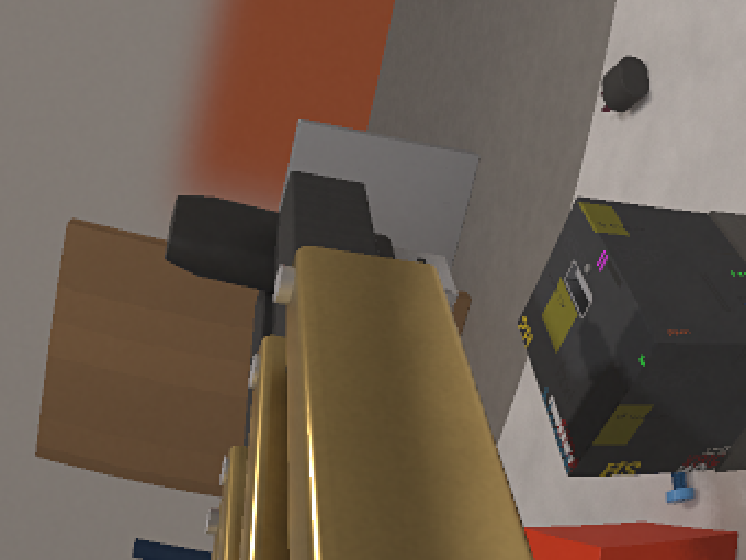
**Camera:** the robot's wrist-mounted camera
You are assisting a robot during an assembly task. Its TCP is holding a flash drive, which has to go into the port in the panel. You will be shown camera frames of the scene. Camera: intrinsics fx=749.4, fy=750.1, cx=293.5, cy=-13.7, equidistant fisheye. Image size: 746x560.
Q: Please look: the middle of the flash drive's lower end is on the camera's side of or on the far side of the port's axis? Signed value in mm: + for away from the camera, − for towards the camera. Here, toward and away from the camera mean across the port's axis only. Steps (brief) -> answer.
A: Tip at (447, 283), port at (578, 288)
Gap along the axis ≈ 28.8 mm
Pushed straight in, it lands at (580, 298)
Its miss has a component of 3.9 px towards the camera
Scale that way ≈ 2.33 px/mm
Offset = 3.9 / 2.33 = 1.7 mm
Answer: -1.7

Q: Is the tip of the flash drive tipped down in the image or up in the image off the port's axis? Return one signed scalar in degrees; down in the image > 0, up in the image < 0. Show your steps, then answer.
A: Tip at (447, 283)
50 mm back along its center line: (184, 229)
If it were straight, that would be at (181, 237)
The difference has a component of 8.2 px up in the image
At about 5.57 px/mm, that's 8.2 / 5.57 = 1.5 mm
Its rear end leans asin(1.5 / 50) = 2° that way, so its tip points down in the image
Answer: 2

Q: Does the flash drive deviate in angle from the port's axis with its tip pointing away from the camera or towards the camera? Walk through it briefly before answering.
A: If it were straight, the flash drive would be seen about 71° from end-on
It's seen about 66° from end-on
Its rear end leans 71 - 66 = 5° towards the camera, so its tip points away from the camera
Answer: away
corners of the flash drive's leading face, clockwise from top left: (445, 255), (459, 295), (449, 313), (436, 272)
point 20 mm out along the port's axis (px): (488, 278)
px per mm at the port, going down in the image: 4.9
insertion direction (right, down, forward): [0.98, 0.21, 0.05]
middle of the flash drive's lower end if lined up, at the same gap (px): (446, 273)
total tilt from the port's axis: 6 deg
